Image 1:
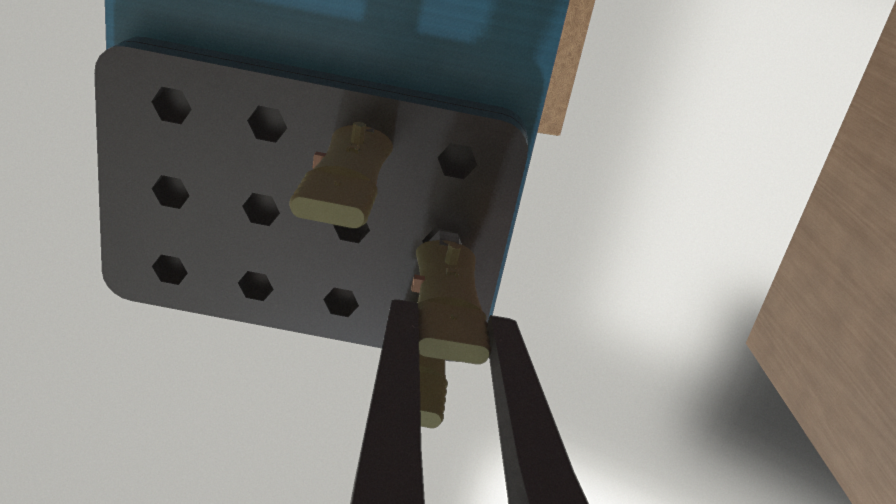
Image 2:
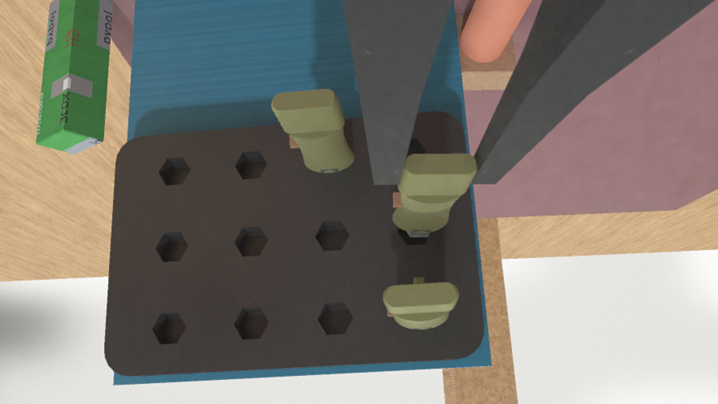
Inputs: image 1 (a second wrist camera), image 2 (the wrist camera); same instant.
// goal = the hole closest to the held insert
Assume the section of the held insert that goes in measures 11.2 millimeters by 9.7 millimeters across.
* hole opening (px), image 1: [440, 244]
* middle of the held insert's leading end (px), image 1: [445, 245]
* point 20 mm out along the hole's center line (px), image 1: [435, 276]
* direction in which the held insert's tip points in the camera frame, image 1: [-0.04, -0.46, 0.89]
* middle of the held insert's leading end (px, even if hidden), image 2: [418, 222]
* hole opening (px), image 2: [414, 229]
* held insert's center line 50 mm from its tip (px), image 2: [438, 169]
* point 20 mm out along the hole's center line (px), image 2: [414, 214]
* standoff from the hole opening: 3.4 mm
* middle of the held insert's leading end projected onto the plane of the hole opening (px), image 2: [418, 225]
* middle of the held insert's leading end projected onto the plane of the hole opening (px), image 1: [445, 240]

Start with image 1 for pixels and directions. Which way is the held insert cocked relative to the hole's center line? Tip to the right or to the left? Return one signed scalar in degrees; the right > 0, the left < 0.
-6

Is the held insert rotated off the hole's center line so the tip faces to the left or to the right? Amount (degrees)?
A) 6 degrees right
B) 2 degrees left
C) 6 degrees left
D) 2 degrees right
C

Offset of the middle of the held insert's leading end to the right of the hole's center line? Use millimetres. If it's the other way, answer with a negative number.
1.3

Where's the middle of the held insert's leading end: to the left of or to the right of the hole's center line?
right

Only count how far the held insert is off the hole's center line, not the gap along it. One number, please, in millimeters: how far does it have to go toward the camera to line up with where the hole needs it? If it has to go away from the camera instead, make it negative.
-1.4 mm

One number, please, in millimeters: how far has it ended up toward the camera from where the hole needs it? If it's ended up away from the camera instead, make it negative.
+1.4 mm

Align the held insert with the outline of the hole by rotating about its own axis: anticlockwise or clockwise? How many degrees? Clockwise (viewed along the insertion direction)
anticlockwise, 2 degrees

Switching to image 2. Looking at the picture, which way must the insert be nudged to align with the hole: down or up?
Down

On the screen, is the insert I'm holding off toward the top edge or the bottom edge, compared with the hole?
top
